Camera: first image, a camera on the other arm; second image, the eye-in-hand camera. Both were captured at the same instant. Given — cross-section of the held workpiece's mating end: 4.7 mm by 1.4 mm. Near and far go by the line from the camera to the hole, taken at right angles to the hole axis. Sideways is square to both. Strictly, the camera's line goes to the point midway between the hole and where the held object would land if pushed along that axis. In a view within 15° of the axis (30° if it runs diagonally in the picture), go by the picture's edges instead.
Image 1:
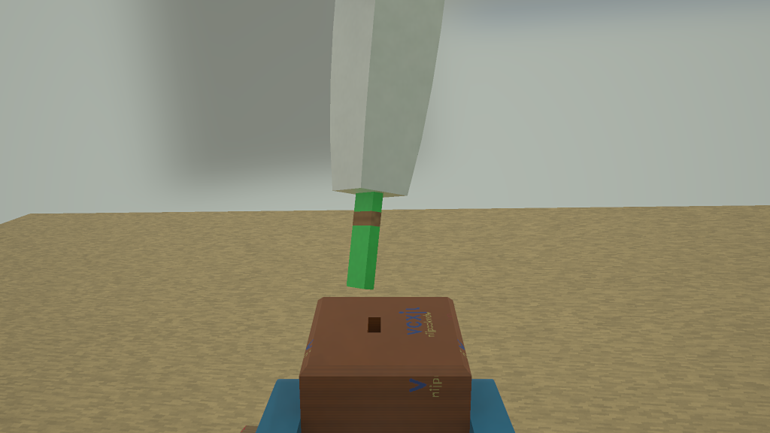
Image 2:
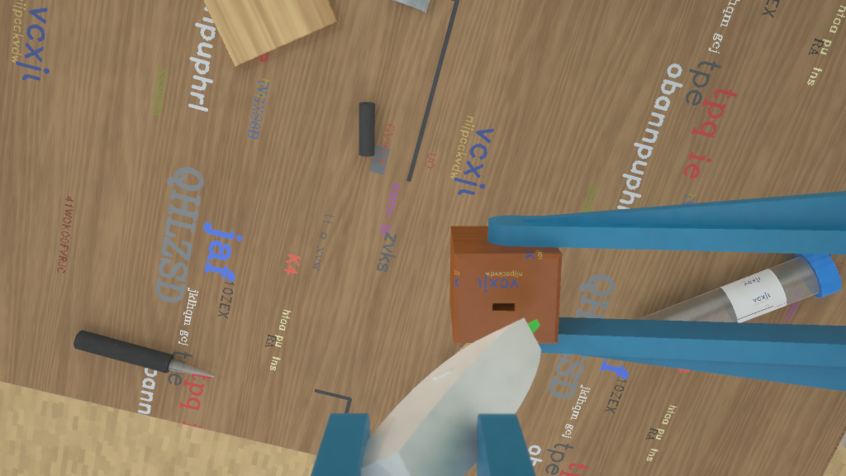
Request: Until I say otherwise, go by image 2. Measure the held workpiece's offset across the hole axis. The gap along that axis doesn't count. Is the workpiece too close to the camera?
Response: No.
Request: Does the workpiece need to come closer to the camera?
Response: Yes.
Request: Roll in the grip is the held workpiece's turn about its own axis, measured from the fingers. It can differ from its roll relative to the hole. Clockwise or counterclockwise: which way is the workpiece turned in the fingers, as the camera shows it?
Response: counterclockwise
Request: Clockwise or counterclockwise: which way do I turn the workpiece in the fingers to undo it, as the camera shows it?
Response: clockwise
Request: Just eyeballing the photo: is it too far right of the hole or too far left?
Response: It's too far right.
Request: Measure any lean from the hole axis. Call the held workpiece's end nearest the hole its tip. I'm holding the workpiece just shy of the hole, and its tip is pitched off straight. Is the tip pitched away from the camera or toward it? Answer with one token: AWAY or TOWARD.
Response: AWAY
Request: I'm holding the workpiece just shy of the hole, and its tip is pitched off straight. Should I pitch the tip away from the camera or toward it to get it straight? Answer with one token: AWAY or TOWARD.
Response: TOWARD
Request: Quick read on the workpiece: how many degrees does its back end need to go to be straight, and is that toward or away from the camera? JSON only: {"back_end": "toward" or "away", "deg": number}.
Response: {"back_end": "away", "deg": 13}
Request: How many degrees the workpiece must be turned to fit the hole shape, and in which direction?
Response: 31° clockwise
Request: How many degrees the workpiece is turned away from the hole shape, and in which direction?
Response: 31° counterclockwise
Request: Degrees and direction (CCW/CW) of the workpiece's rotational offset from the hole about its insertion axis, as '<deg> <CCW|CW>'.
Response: 31 CCW
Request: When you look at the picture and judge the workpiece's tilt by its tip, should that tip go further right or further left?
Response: The tip should go further left.
